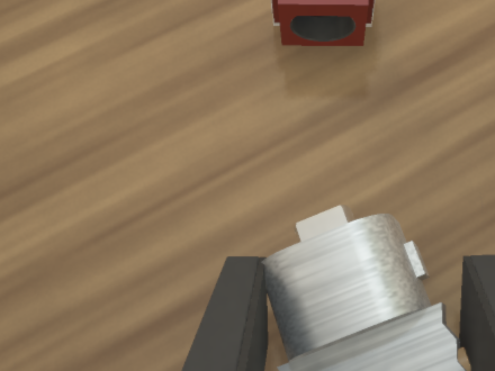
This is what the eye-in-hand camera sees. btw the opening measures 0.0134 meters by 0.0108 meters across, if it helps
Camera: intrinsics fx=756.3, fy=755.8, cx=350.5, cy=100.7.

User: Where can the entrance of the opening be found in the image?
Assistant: (322, 26)

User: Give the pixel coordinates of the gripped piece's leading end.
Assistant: (321, 216)

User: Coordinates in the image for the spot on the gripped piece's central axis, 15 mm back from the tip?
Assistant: (347, 290)

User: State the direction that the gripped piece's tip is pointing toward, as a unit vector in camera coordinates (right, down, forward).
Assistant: [-0.34, -0.87, 0.35]

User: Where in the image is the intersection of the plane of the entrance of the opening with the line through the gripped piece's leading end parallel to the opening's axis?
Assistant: (322, 32)

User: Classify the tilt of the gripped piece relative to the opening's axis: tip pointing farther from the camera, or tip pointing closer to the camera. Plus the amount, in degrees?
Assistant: 0°

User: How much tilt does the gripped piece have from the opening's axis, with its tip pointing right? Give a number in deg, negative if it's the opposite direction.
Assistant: -19

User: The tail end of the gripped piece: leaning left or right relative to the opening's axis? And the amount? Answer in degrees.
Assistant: 19° right

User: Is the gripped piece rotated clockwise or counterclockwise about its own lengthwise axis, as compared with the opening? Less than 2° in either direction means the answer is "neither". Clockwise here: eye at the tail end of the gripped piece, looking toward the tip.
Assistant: Counterclockwise

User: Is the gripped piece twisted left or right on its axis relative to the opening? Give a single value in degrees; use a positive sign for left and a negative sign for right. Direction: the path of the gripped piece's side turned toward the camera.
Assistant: +14

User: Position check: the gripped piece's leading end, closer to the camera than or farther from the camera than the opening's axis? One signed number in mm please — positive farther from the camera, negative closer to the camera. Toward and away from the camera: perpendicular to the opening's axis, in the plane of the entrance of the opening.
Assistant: +3

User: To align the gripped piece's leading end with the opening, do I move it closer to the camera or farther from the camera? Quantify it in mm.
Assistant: 3 mm closer
